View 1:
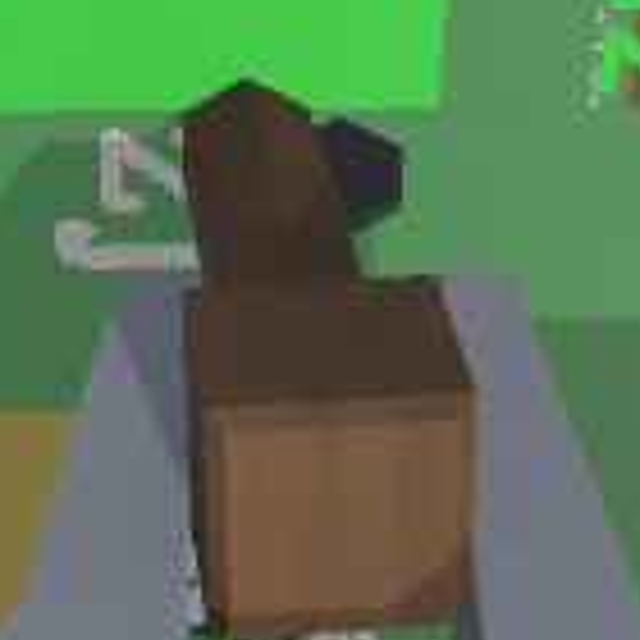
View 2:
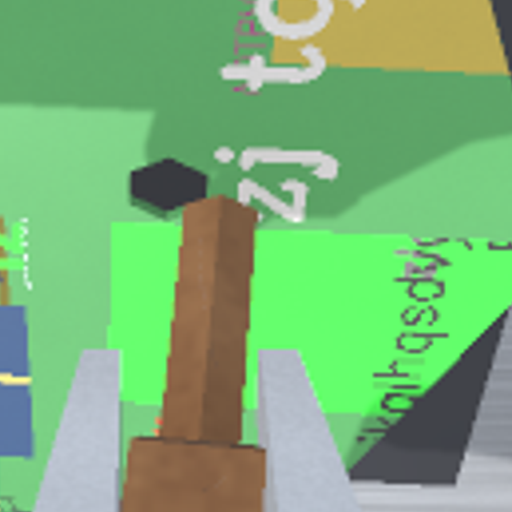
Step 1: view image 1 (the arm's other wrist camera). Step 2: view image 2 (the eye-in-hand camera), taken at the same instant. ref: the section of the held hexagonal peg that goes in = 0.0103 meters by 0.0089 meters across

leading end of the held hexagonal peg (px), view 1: [246, 144]
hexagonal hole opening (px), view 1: [336, 180]
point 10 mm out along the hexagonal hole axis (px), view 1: [348, 263]
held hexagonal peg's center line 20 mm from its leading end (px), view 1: [279, 277]
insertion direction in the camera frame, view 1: [-0.05, -0.51, 0.86]
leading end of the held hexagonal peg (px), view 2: [220, 219]
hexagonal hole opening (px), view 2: [168, 190]
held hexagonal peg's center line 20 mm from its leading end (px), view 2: [207, 361]
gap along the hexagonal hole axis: 0.9 mm
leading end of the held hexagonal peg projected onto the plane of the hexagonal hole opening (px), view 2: [220, 214]
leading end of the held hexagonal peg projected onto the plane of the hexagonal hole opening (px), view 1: [245, 137]

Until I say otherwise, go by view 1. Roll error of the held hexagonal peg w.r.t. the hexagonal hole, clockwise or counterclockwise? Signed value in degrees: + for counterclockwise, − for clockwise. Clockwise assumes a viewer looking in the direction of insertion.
1

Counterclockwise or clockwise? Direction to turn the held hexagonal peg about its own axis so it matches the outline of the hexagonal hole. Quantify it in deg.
1° clockwise

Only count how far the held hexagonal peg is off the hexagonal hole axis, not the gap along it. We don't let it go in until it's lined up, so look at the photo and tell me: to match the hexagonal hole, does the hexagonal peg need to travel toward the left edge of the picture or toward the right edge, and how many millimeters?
Toward the right edge, 6.0 mm

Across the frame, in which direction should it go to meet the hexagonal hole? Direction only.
right

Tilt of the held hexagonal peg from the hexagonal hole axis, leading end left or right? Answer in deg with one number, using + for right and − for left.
-4

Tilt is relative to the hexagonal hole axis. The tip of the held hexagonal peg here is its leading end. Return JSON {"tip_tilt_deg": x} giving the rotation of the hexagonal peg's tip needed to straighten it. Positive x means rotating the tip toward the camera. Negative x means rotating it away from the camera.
{"tip_tilt_deg": 8}

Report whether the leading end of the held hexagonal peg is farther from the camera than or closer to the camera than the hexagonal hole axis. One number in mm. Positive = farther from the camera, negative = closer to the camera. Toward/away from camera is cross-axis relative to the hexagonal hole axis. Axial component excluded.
-4.5

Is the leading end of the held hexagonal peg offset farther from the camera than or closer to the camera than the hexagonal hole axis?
closer

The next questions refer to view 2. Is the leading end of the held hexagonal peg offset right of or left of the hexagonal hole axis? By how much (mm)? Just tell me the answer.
6.5 mm right

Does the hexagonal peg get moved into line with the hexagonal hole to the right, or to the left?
left

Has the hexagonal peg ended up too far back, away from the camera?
Yes

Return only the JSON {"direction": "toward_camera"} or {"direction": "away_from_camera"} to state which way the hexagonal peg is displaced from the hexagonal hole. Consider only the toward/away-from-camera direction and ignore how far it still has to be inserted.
{"direction": "away_from_camera"}
